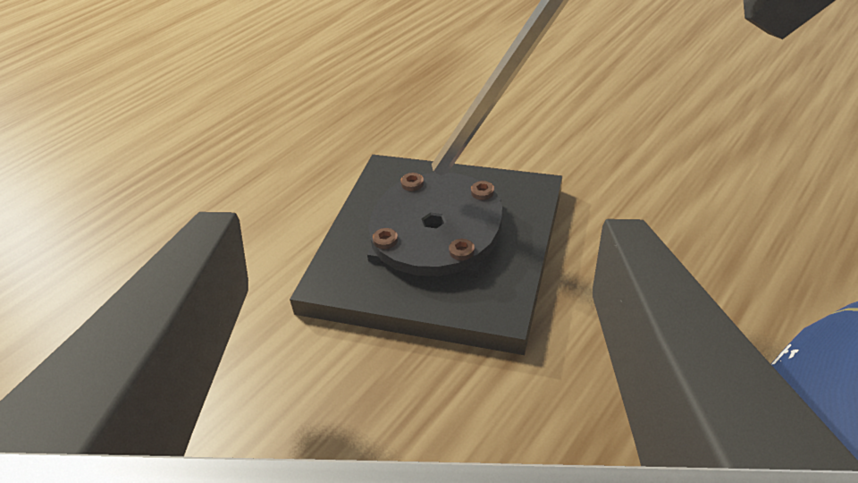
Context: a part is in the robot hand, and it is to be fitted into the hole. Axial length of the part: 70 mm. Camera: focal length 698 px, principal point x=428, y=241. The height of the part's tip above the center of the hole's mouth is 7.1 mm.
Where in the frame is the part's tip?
x=439, y=169
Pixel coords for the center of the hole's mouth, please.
x=433, y=220
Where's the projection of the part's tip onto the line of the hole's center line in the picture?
x=431, y=192
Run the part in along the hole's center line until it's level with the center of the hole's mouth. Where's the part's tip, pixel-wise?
x=440, y=196
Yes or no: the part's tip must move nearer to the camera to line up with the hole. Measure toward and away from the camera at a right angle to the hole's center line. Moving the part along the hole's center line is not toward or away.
yes
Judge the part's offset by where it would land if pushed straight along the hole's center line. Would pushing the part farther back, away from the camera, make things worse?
Yes
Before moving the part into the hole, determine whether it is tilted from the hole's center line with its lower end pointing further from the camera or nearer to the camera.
further
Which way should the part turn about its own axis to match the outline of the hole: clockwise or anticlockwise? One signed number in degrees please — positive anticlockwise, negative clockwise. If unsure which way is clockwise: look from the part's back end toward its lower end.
0.0
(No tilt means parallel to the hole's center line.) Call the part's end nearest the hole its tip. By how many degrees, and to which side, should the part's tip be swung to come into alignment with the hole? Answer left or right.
28.3 degrees, right
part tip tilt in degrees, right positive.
-28.3
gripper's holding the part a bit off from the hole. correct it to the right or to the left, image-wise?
to the left
